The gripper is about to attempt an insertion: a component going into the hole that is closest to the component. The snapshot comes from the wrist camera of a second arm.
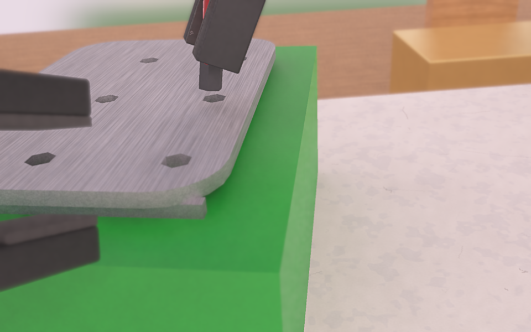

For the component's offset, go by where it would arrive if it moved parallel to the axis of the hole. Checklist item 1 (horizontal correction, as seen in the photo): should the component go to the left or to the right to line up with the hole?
Right

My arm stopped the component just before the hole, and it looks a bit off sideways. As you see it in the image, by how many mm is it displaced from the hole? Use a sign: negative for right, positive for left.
+0.8 mm

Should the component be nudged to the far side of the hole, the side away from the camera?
Yes

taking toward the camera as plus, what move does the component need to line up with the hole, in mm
-1.6 mm

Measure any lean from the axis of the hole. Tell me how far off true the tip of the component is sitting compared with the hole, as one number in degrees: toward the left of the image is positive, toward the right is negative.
9°

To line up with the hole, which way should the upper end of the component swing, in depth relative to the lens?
Toward the lens
